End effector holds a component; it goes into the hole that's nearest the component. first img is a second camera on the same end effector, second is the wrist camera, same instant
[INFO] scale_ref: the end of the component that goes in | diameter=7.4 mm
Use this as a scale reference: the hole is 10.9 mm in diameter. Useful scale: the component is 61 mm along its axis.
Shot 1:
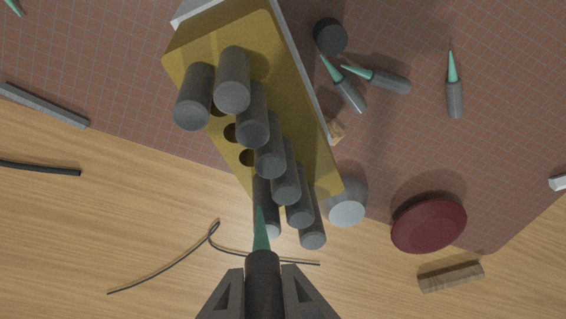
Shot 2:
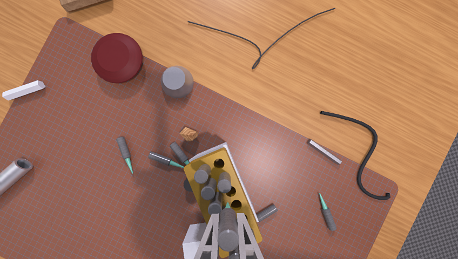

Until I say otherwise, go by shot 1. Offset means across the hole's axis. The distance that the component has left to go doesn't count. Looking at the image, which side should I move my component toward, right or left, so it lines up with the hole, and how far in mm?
Left, 3 mm
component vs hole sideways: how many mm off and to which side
3 mm, right
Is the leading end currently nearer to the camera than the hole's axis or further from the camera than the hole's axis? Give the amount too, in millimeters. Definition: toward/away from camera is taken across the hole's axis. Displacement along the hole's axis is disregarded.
0 mm
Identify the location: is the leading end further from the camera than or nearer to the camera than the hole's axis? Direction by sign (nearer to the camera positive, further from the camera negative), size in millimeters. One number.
0
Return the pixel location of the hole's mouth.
(250,157)
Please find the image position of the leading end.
(259,206)
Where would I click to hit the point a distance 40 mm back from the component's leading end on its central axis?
(263,296)
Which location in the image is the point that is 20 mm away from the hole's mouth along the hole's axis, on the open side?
(251,184)
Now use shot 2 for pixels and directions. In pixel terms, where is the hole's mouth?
(230,191)
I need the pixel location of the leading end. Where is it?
(227,203)
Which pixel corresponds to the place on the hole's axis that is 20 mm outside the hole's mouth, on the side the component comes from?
(231,197)
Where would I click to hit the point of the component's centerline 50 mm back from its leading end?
(228,231)
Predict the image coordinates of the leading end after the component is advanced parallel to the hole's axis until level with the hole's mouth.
(227,191)
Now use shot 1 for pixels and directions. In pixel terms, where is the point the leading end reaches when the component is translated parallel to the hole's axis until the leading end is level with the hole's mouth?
(256,157)
